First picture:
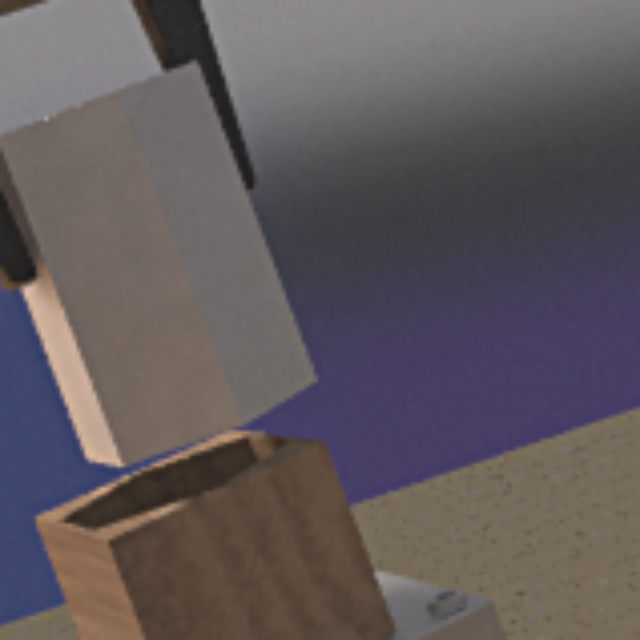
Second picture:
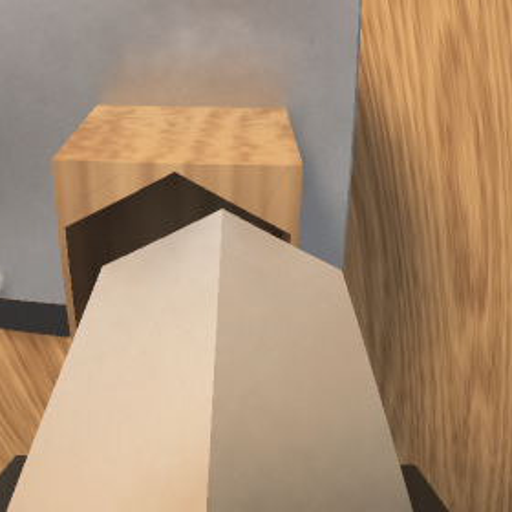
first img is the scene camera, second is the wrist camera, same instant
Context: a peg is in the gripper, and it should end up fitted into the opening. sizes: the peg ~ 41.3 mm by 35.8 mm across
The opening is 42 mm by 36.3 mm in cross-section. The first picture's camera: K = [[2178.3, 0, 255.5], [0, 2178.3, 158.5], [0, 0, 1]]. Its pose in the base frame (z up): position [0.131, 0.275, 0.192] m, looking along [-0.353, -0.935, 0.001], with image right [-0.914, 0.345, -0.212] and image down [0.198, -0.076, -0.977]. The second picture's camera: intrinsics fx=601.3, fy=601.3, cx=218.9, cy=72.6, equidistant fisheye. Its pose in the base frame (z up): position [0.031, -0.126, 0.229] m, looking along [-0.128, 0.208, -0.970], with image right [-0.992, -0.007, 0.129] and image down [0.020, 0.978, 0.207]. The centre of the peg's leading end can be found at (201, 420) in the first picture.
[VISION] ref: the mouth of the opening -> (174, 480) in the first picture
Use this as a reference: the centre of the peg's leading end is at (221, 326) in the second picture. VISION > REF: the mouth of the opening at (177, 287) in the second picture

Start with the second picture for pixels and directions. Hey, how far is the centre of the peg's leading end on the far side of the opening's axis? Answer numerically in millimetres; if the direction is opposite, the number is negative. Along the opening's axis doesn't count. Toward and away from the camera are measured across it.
1.5
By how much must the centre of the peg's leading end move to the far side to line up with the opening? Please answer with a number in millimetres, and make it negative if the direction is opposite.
-1.5
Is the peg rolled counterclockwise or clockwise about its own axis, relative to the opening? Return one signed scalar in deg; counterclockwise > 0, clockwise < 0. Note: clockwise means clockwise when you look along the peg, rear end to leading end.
0.0
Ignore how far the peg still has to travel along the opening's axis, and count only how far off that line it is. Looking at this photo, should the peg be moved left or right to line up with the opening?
It should be moved left.
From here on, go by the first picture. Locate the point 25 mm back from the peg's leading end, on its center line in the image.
(148, 280)
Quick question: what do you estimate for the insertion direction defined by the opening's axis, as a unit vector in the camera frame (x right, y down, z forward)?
[0.35, 0.93, 0.05]
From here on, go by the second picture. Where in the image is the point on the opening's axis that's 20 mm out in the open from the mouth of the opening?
(164, 363)
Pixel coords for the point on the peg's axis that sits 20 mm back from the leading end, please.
(217, 414)
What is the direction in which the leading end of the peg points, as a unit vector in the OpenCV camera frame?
[0.03, -0.21, 0.98]
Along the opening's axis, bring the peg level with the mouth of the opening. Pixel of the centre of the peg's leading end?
(222, 299)
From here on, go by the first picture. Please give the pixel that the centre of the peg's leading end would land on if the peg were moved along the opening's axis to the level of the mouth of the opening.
(217, 463)
